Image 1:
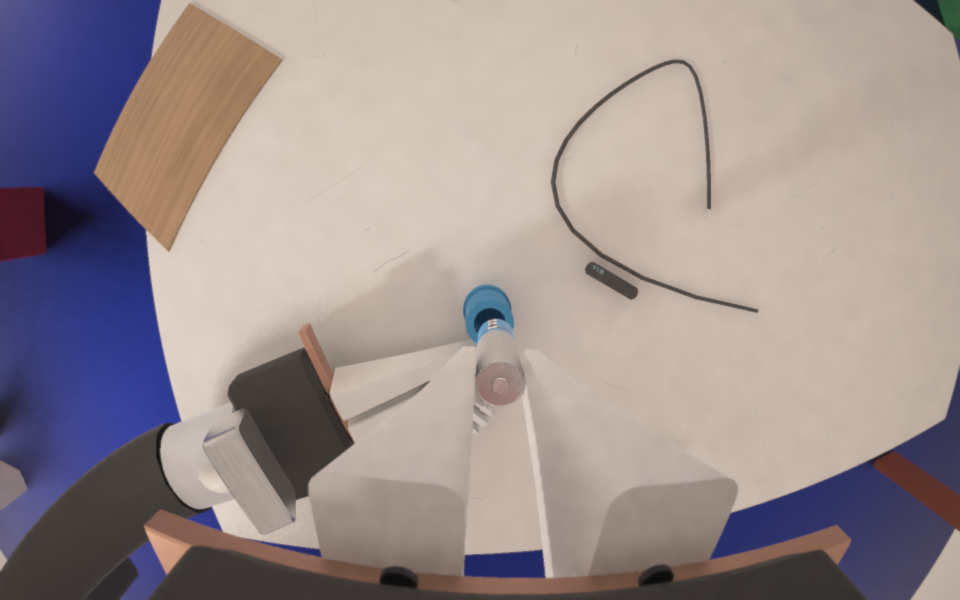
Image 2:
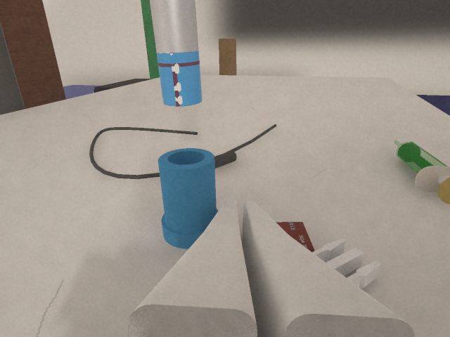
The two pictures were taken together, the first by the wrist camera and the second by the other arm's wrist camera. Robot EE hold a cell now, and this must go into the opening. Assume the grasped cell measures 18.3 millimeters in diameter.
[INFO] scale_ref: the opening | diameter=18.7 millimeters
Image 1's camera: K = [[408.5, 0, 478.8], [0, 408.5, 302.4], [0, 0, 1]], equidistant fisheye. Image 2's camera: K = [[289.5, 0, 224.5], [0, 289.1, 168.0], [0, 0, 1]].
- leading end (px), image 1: (495, 336)
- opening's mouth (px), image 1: (490, 323)
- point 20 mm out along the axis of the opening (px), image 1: (491, 333)
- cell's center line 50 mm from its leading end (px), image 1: (499, 370)
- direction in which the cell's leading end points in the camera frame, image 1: [0.01, -0.19, 0.98]
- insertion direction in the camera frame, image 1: [-0.02, -0.20, 0.98]
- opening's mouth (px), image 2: (186, 157)
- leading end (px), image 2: (182, 102)
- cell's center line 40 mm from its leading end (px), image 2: (173, 4)
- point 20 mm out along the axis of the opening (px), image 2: (183, 118)
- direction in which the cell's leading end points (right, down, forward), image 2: [0.04, 0.90, 0.43]
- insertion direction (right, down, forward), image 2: [0.02, 0.91, 0.40]
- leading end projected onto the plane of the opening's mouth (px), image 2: (187, 156)
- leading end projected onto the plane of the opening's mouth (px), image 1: (492, 323)
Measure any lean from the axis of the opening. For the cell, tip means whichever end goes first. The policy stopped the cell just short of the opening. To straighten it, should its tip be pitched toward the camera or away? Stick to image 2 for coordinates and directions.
Its tip should be pitched toward the camera.
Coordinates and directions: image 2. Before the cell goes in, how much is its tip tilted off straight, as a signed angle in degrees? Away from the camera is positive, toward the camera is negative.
+2°
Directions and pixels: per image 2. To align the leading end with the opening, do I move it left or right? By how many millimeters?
left, 0.4 mm
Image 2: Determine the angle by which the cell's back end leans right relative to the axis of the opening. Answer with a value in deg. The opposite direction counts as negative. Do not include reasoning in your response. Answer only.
-1
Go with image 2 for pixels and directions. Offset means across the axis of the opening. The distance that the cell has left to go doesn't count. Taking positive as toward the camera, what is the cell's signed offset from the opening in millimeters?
-1.7 mm
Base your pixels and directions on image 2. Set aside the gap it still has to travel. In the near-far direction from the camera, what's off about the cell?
It's too far from the camera.
